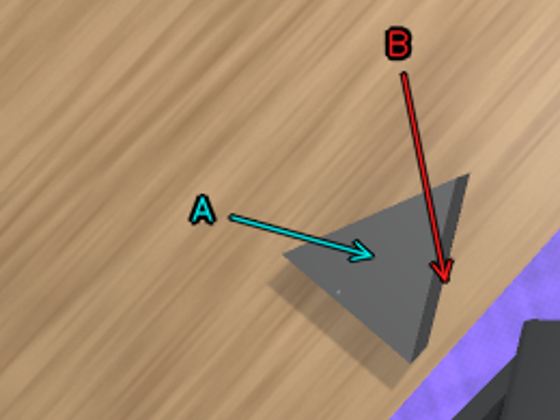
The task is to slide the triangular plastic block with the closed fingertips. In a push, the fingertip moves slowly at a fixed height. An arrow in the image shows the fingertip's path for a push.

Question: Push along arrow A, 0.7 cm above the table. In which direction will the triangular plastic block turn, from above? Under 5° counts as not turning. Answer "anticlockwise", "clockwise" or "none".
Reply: anticlockwise
